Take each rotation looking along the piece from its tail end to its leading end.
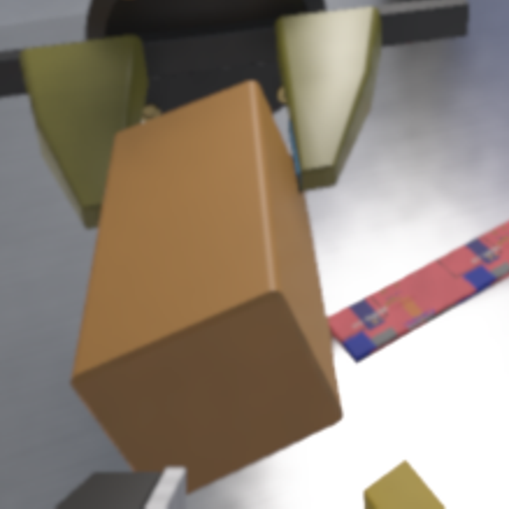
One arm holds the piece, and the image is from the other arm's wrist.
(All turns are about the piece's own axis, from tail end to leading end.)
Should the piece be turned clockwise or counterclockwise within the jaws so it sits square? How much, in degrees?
Counterclockwise, 16°
